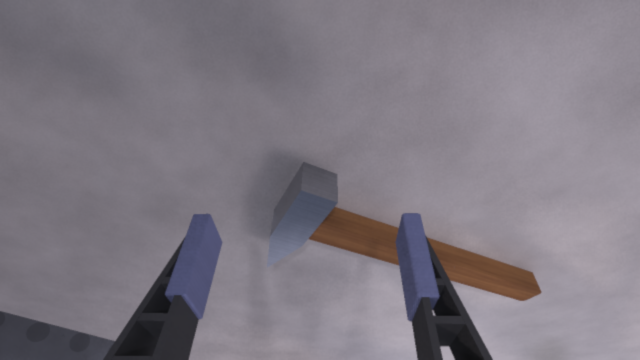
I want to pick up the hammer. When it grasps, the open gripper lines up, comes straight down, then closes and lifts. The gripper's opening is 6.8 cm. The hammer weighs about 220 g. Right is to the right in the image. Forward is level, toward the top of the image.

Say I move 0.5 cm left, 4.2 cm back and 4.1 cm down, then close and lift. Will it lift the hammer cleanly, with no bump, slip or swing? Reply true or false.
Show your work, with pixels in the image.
Open fingertips: (242, 211) and (365, 211)
Their height above the table: 1.3 cm
Way in: clear.
The fingers overlap it by 0.7 cm from their tips.
Width at the pads: 3.1 cm
Once gripped, the pads press on it about 10° from head-on.
Weight: about 220 g
Center of mass: (317, 221), 1.6 cm horizontally from the middle of where it's gripped
The pads can hold that.
Answer: true
